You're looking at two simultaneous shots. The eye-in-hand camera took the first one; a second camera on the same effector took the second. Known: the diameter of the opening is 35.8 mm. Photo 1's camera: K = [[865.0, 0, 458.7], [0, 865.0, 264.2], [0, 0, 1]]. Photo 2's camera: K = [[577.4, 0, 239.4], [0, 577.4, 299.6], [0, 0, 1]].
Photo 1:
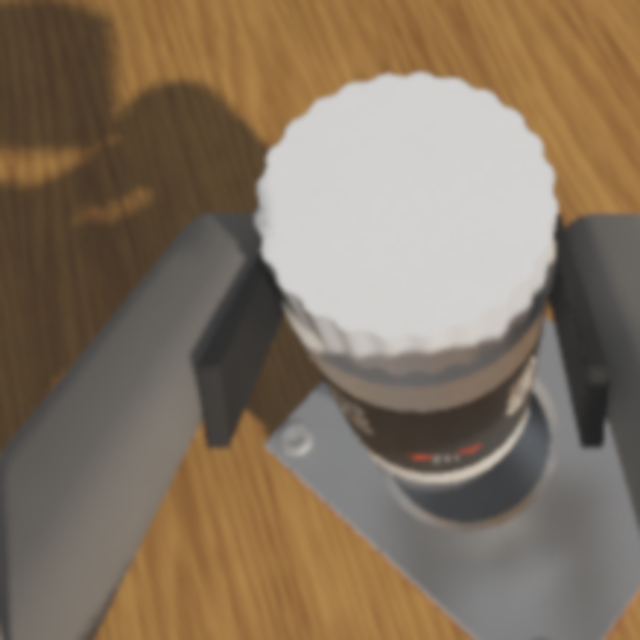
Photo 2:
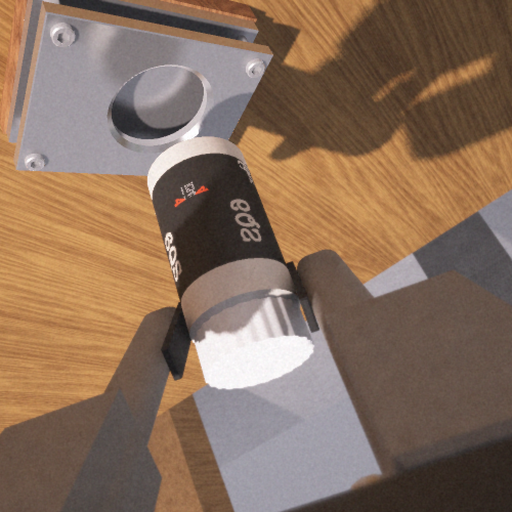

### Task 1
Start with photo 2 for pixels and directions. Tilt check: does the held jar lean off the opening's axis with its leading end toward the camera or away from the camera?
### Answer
away
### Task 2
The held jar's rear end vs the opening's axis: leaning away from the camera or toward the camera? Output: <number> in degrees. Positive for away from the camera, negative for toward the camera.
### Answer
-2
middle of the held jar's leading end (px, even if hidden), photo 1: (437, 391)
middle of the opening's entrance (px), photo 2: (161, 112)
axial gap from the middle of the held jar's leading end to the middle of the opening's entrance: 30.0 mm
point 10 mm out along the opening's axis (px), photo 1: (462, 422)
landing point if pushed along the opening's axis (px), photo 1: (454, 435)
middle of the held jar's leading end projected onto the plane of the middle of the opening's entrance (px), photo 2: (168, 109)
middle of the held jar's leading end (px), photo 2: (195, 170)
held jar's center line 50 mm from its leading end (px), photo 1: (420, 283)
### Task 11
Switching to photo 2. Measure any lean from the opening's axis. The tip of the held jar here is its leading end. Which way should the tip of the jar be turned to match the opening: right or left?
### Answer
Left
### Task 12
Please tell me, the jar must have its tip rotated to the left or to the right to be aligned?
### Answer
To the left.
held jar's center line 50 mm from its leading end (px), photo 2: (236, 293)
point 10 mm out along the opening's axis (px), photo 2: (170, 131)
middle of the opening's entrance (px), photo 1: (466, 435)
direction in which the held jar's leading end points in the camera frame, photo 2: [-0.28, -0.84, 0.46]
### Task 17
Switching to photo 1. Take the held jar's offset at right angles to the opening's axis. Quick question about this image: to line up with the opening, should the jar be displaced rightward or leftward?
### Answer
It should be displaced rightward.
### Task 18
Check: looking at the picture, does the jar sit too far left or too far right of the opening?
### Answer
Too far left
